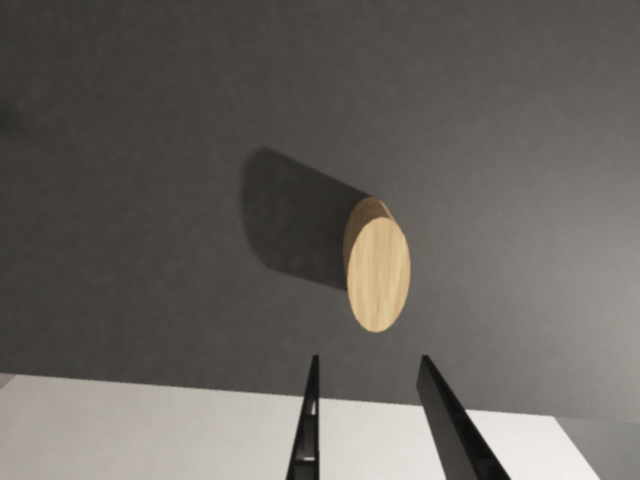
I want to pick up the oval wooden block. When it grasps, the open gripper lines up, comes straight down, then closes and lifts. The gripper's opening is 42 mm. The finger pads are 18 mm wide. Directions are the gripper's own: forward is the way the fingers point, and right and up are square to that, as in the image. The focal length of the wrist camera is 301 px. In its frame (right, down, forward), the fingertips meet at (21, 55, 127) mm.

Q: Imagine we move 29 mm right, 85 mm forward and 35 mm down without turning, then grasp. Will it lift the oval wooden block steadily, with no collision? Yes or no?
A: No
